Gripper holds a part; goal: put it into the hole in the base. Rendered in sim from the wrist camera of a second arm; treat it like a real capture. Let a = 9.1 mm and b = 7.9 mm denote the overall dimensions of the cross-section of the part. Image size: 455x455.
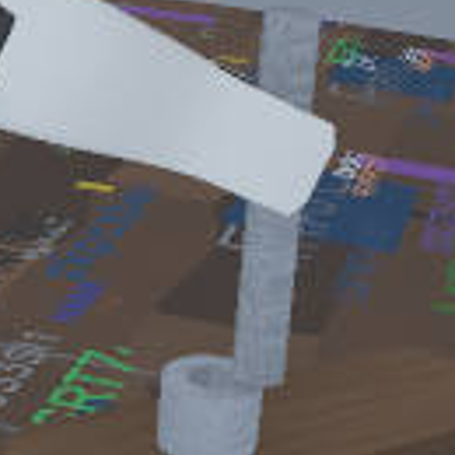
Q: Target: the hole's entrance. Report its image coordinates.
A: (212, 377)

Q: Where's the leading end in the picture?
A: (256, 378)

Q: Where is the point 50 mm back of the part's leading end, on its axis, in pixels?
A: (285, 76)

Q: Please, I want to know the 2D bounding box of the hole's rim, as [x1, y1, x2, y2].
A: [186, 365, 239, 390]

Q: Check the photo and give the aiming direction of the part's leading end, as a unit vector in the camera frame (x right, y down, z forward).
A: [-0.07, 0.89, 0.45]

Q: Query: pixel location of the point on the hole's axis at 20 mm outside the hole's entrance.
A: (224, 263)

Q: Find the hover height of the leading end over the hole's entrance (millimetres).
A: 1 mm

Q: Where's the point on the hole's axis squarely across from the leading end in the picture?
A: (213, 369)

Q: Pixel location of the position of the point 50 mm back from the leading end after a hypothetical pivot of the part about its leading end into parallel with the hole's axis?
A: (291, 78)

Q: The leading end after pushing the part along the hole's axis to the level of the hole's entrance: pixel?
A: (255, 386)

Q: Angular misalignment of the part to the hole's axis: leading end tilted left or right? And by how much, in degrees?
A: right, 1 deg

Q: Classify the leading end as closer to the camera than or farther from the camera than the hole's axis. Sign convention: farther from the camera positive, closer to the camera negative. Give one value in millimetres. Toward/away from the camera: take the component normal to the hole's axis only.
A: -2

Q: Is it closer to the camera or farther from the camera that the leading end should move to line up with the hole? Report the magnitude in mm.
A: farther, 2 mm

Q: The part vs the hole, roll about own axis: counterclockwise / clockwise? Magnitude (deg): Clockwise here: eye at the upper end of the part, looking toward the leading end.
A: Unclear from this view: probably between 13 deg clockwise and 17 deg counterclockwise. I'd look again from closer, or from another side.

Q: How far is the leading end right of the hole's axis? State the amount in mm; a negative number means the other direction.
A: 7

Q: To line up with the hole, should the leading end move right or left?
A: left
